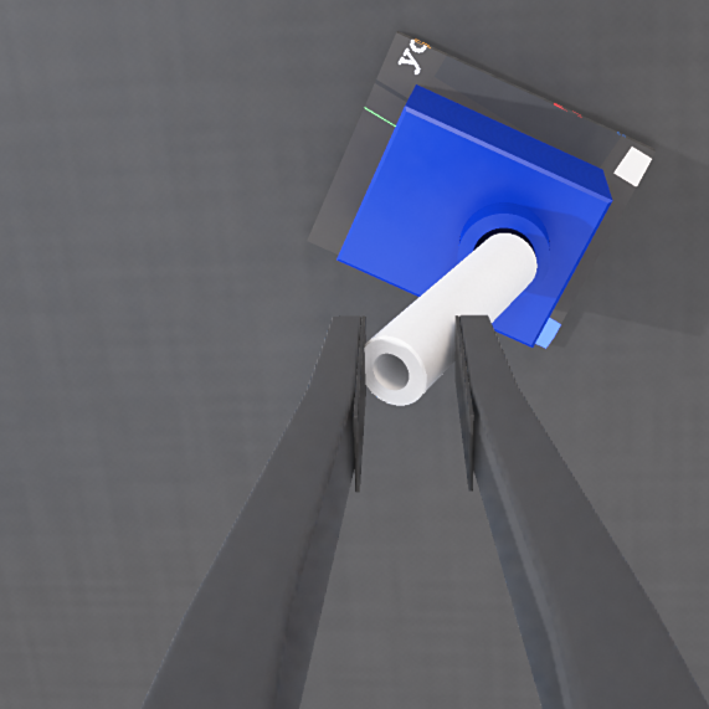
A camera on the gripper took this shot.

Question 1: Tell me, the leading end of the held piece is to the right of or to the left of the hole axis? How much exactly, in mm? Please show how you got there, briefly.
Leading end at (507, 262), hole at (503, 257)
Gap along the axis ≈ 2.3 mm
Pushed straight in, it lands at (507, 258)
Its miss has a component of 4.2 px right
Scale that way ≈ 5.06 px/mm
Offset = 4.2 / 5.06 = 0.8 mm
Final answer: 0.8 mm right
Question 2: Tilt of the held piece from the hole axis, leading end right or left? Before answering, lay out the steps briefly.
Leading end at (507, 262)
50 mm back along its center line: (393, 370)
If it were straight, that would be at (506, 371)
The difference has a component of 114.2 px left
At about 6.48 px/mm, that's 114.2 / 6.48 = 17.6 mm
Its back end leans asin(17.6 / 50) = 21° that way, so its leading end points right
Final answer: Right
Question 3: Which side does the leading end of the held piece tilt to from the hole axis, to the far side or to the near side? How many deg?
2° to the near side
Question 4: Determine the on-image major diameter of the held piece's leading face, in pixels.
61
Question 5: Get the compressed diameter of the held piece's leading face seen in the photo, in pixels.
53
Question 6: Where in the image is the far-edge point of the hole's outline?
(503, 287)
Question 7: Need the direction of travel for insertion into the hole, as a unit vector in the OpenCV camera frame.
[0.11, -0.33, 0.94]
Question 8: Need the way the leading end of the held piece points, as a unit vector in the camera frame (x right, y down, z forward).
[0.46, -0.34, 0.82]
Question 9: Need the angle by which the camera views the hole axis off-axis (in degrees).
19
